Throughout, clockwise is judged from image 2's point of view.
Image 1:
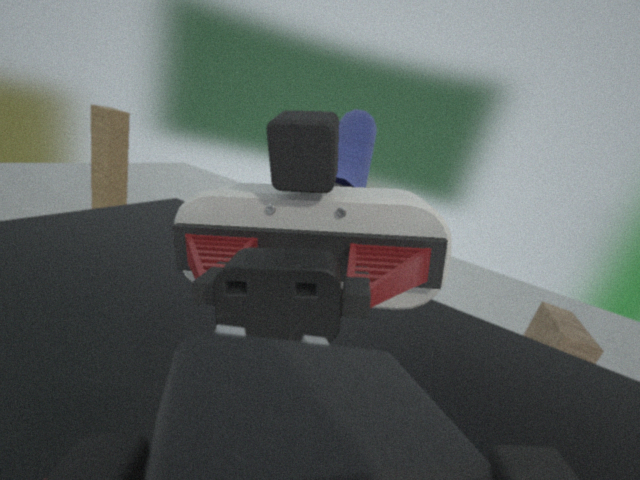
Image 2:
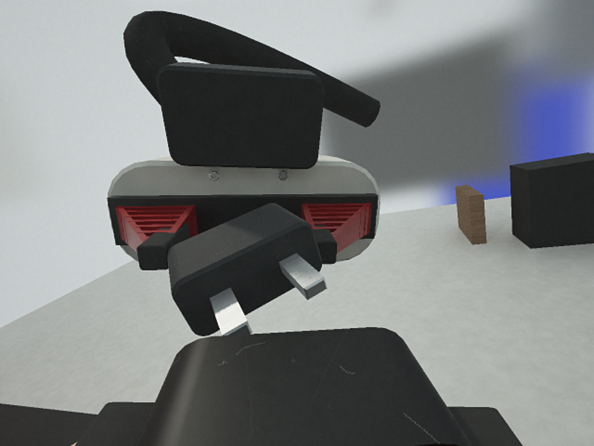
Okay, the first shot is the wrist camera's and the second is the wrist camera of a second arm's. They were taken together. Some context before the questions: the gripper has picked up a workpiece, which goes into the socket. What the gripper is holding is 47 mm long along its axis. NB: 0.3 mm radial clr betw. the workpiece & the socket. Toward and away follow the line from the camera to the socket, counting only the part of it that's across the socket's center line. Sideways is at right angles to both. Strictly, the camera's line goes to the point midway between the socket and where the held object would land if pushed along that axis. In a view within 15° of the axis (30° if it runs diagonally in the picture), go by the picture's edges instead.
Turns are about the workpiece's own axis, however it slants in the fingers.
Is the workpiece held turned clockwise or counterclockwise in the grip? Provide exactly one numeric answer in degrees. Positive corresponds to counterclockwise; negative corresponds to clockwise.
18
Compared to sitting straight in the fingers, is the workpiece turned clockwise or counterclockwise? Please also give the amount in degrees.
18° counterclockwise
